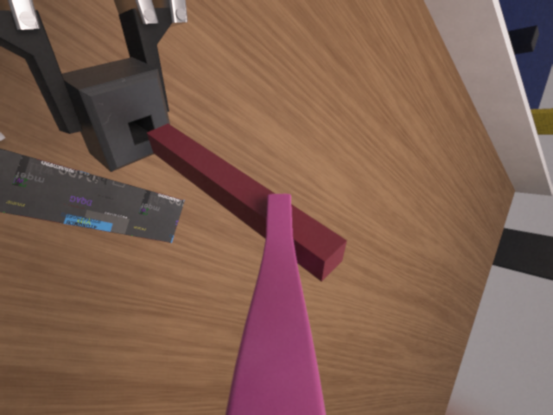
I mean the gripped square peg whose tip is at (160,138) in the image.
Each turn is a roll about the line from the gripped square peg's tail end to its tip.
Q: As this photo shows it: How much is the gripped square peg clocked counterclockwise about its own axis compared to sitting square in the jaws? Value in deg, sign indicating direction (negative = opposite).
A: 0
